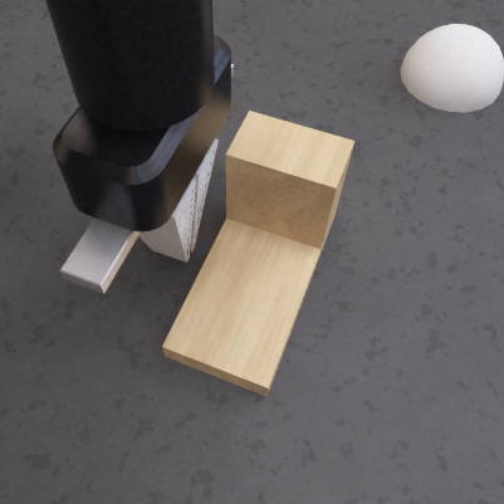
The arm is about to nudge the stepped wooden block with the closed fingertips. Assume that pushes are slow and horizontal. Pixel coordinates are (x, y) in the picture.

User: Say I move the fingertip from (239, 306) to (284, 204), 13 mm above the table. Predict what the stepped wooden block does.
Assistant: It slides along with almost no turn.
